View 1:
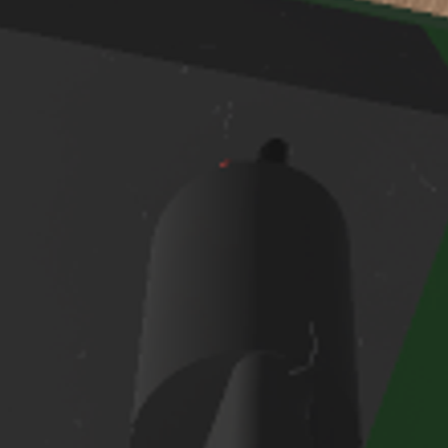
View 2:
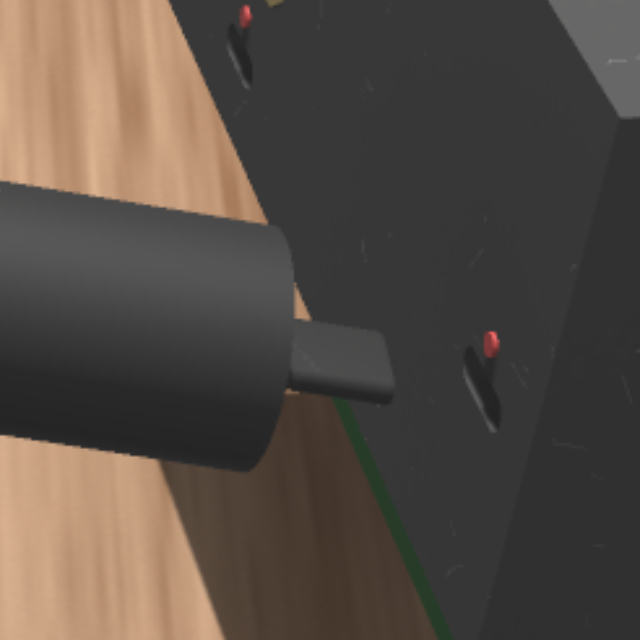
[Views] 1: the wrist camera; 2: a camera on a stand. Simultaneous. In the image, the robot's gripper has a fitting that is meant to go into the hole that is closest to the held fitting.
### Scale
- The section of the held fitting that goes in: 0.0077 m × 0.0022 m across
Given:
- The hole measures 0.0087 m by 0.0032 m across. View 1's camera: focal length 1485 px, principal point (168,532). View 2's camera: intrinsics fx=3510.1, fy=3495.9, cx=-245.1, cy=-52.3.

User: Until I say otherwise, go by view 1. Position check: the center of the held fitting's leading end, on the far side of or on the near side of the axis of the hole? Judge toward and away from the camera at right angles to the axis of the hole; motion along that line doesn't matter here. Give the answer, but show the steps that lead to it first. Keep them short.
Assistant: View 1: tip at (251,197), hole at (267,177)
View 2: tip at (385,368), hole at (481,388)
Let g be the gap along the axis, d the offset away from view 1's camera, and s the offset to the right in view 1
s ≈ -2.2 mm
In view 1 it looks 1.2 mm out along the axis: 0.44 g + 0.9 d + 0.01 s = 1.2
In view 2 it looks 7.2 mm out along the axis: 0.93 g + 0.36 d + 0.05 s = 7.2
Solving: g = 9.0 mm, d = -3.1 mm
Final answer: Near side

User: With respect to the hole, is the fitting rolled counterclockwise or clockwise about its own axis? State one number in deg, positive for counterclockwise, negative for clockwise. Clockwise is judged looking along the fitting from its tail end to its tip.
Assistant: -1

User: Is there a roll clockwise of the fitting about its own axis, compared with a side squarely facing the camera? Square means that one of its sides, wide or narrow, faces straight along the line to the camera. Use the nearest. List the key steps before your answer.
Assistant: Across its tip, its midline runs from (240,194) to (262,199)
Square to the camera, that would run from (240,196) to (262,197)
So it's rolled about 15° clockwise
Final answer: Yes

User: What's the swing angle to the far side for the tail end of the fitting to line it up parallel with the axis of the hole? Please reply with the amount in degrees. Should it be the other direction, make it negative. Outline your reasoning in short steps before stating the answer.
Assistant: Tip at (251,197)
30 mm back along its center line: (246,387)
If it were straight, that would be at (297,354)
The difference has a component of 18.8 px to the far side
At about 10.13 px/mm, that's 18.8 / 10.13 = 1.9 mm
Its tail end leans asin(1.9 / 30) = 4° that way, so its tip points to the near side
Final answer: -4
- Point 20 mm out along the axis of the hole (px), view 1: (297,268)
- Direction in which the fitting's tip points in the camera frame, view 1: [0.05, -0.70, 0.72]
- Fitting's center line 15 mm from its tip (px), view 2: (196,338)
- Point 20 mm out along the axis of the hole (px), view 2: (234,393)
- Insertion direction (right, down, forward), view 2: [0.99, 0.00, 0.17]
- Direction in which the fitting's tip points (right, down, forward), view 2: [0.98, 0.17, 0.11]
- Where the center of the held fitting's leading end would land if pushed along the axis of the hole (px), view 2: (496,366)
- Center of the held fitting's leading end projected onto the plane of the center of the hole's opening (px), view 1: (240,159)

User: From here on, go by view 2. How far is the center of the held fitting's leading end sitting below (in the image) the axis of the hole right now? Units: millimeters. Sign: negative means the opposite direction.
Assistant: -1.7

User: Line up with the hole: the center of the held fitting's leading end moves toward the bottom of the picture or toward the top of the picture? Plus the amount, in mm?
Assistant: Down, 1.7 mm
